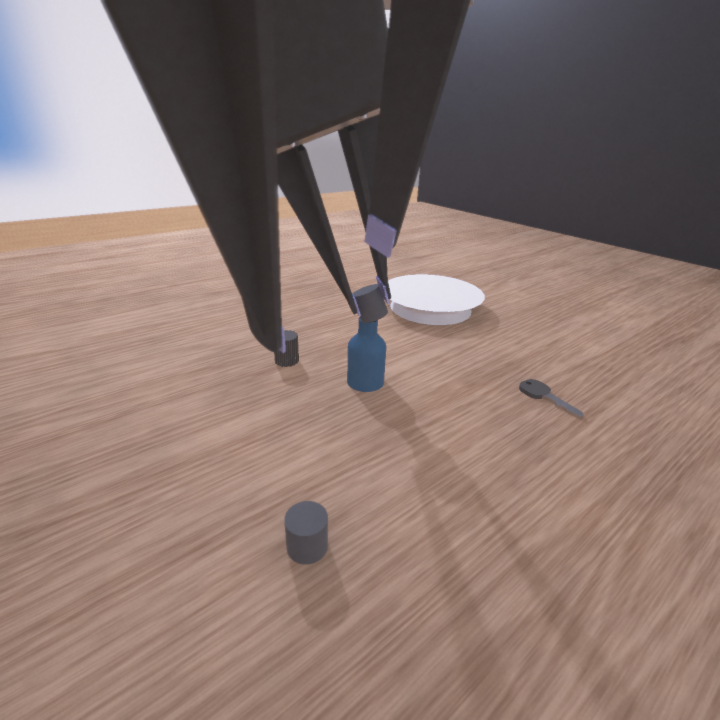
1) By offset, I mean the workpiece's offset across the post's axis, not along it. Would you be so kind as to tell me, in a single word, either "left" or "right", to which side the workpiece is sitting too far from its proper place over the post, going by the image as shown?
right
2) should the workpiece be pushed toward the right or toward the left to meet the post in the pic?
toward the left
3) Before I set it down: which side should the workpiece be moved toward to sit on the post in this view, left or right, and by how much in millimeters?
Left, 4.3 millimeters
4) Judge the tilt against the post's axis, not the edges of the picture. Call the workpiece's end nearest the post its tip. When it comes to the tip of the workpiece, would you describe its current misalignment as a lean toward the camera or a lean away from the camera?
Toward
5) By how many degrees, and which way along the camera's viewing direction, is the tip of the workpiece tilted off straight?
5° toward the camera
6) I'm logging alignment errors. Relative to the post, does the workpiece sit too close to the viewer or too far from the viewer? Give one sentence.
It sits too close to the viewer.
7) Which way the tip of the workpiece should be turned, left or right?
It should be turned to the left.
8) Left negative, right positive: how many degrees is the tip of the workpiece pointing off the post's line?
23°
